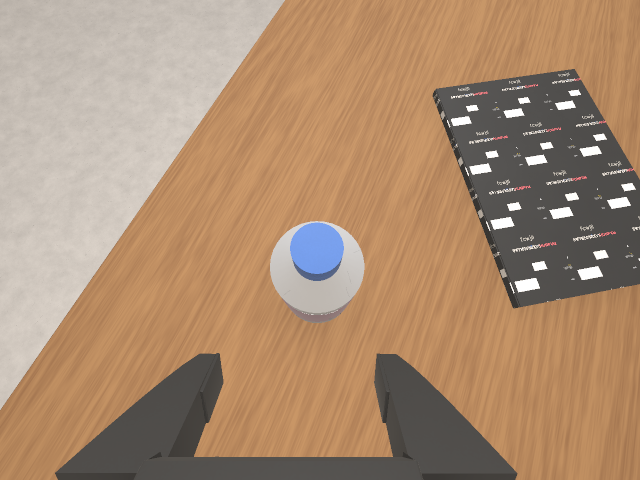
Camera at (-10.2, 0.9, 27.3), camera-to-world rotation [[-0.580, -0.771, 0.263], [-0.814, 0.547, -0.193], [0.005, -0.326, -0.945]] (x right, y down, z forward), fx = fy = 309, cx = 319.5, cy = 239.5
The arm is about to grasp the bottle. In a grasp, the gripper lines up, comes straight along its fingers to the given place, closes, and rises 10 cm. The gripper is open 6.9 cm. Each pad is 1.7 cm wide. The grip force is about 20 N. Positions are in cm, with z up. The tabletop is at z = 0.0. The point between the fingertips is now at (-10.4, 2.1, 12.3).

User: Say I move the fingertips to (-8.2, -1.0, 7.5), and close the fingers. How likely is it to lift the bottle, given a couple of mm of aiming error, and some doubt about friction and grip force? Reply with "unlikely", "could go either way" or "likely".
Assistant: unlikely

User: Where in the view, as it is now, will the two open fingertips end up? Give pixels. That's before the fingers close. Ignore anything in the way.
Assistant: (269, 300) and (378, 300)

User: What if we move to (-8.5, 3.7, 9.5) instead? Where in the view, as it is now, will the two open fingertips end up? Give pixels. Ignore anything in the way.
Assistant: (194, 351) and (322, 352)

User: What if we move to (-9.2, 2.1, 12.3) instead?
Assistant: (208, 344) and (358, 344)

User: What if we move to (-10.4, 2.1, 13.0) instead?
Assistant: (217, 368) and (378, 369)

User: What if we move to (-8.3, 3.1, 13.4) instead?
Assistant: (170, 340) and (331, 340)

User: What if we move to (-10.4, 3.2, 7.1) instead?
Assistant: (231, 373) and (345, 373)

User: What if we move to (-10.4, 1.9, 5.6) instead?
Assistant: (255, 358) and (360, 359)

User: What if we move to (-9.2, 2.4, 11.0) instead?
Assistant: (211, 347) and (349, 348)

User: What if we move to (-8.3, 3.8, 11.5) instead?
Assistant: (174, 350) and (317, 350)
